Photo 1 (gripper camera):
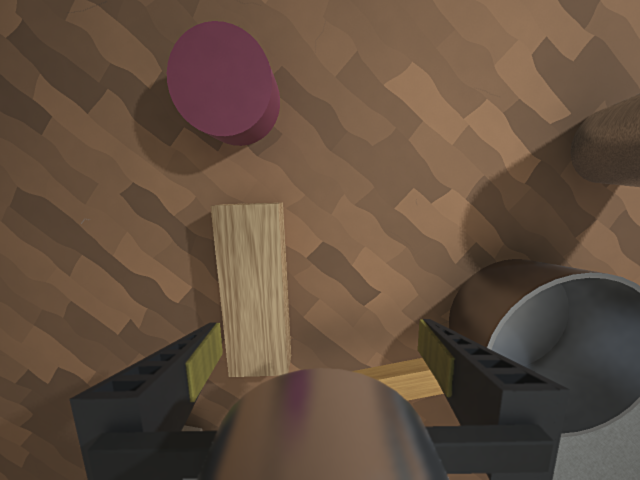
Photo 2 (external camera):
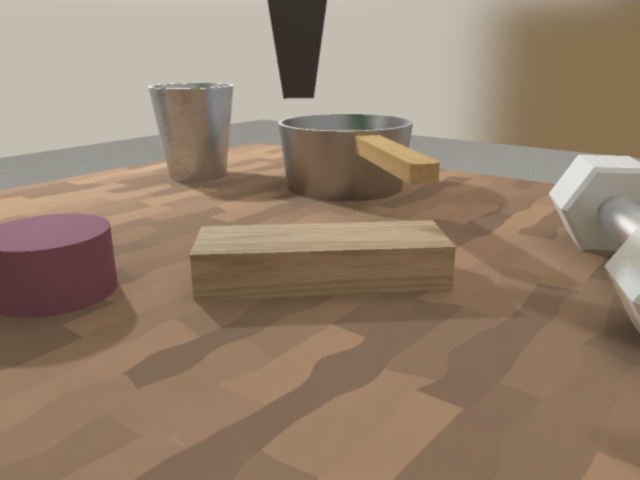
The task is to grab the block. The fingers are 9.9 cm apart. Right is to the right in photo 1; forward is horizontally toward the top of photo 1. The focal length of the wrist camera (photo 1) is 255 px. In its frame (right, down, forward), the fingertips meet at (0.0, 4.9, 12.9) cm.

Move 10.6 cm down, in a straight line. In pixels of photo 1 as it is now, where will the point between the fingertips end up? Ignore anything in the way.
(319, 271)

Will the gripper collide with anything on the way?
Yes.

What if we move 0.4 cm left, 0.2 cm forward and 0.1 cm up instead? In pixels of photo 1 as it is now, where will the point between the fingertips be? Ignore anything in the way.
(311, 333)

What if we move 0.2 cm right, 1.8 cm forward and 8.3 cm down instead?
(321, 258)
